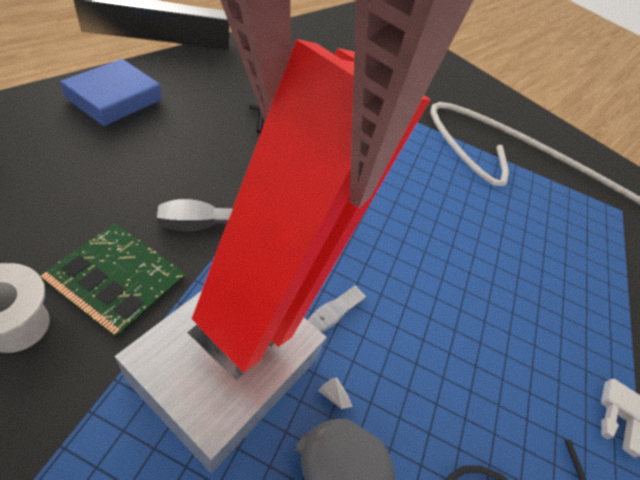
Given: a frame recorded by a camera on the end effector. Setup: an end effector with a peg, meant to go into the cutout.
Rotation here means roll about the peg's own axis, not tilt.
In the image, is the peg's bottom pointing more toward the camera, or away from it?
away
